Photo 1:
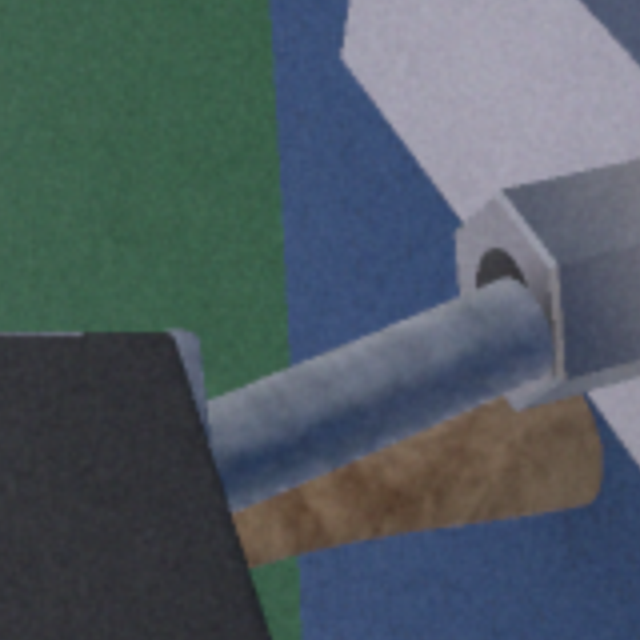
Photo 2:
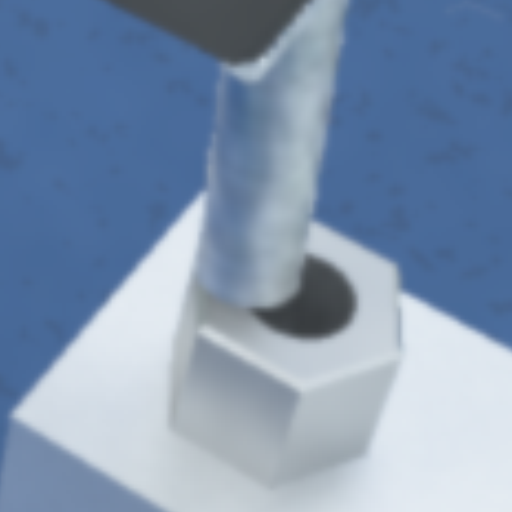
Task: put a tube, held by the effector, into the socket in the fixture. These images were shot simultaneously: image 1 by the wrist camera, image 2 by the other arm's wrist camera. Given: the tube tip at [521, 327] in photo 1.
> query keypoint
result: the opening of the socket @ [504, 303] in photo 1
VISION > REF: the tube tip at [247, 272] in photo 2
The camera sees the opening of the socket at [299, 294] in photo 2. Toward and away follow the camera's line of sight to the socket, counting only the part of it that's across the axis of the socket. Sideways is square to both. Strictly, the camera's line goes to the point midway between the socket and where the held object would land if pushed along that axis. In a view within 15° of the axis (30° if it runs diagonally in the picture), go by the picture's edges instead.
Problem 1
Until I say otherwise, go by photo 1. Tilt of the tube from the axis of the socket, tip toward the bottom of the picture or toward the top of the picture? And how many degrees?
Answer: Up, 9°

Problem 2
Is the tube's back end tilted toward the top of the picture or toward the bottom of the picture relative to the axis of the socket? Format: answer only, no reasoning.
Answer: Down

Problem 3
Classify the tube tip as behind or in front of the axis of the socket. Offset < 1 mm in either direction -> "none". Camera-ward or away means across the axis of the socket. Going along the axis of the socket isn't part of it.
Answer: In front

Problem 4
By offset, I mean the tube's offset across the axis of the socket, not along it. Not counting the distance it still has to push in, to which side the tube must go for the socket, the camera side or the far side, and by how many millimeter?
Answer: To the far side, 3.1 mm.

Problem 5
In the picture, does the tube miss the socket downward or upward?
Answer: It misses downward in the picture.

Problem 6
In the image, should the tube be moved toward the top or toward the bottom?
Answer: Top
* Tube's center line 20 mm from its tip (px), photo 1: [253, 443]
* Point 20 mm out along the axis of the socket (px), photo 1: [226, 368]
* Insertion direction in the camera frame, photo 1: [0.95, -0.15, 0.27]
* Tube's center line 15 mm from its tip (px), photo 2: [274, 96]
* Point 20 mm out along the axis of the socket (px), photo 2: [364, 89]
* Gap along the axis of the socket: 0.0008 m
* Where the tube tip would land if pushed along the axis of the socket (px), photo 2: [245, 279]
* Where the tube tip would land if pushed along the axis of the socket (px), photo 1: [532, 325]

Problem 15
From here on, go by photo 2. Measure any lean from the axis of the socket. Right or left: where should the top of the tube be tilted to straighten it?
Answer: right

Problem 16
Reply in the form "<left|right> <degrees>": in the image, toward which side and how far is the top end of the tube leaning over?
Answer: left 5

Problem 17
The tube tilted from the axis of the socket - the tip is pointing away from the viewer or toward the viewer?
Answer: Toward

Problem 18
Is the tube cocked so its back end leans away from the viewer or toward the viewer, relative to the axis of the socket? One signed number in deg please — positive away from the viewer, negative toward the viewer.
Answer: 7
